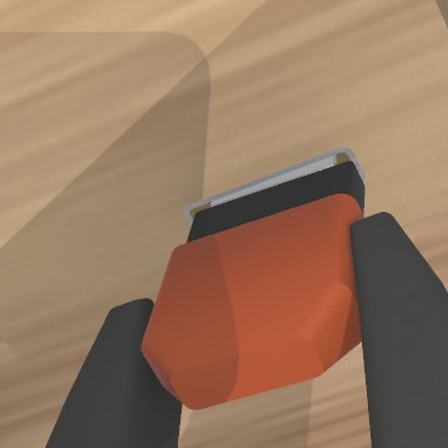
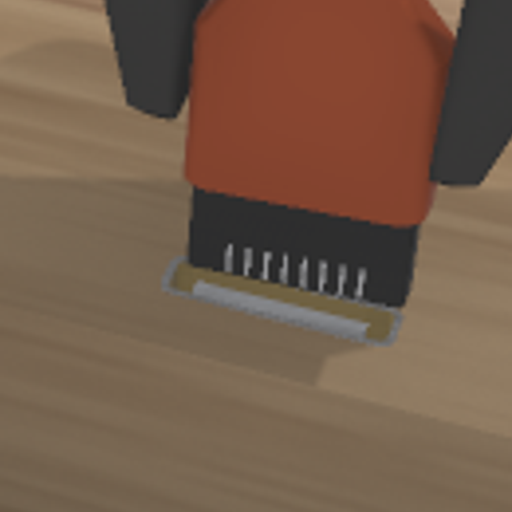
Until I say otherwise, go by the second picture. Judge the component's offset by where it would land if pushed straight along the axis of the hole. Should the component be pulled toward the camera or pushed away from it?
pulled
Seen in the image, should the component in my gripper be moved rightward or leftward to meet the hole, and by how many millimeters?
Leftward, 1 mm
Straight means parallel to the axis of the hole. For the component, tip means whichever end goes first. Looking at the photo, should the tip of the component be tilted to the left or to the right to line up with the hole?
To the left.
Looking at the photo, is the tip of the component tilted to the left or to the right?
To the right.
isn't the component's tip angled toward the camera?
yes
